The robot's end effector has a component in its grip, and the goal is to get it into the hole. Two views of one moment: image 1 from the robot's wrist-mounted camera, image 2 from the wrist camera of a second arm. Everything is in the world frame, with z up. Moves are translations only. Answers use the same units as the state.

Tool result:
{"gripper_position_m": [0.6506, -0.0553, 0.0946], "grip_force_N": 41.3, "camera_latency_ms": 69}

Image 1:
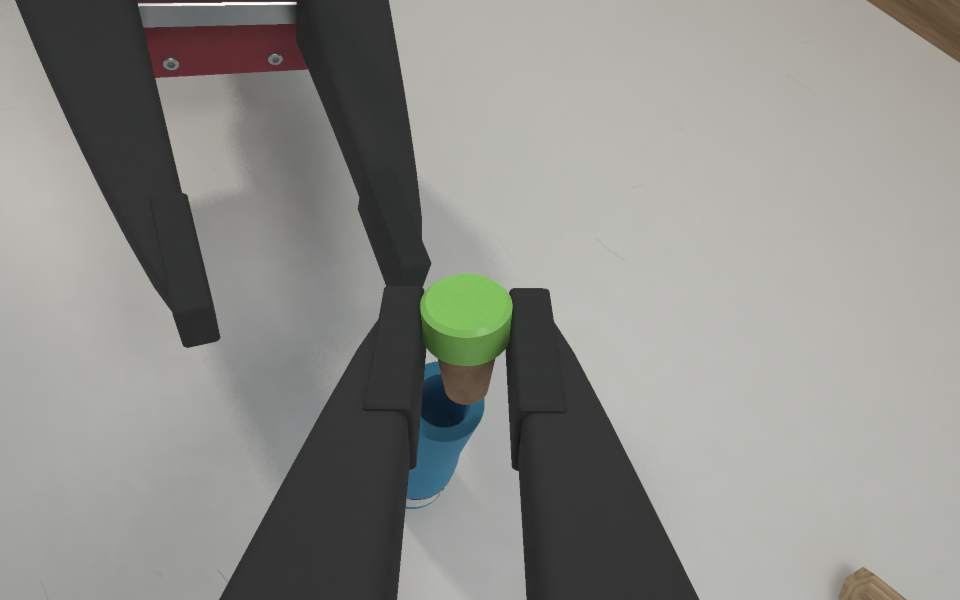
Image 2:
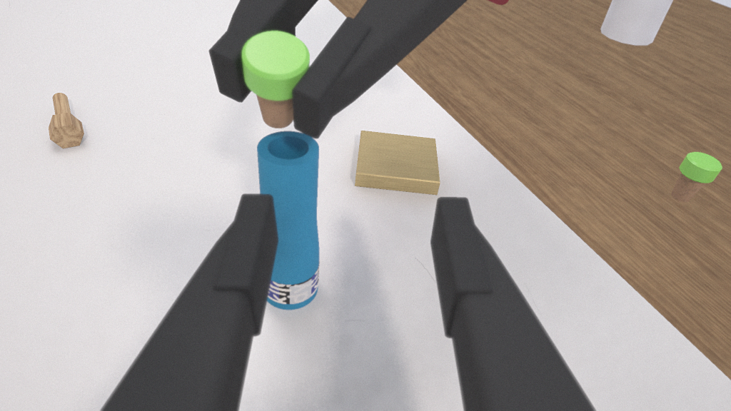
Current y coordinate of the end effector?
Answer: -0.0553
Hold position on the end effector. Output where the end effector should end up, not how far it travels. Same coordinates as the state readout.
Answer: [0.6506, -0.0553, 0.0946]
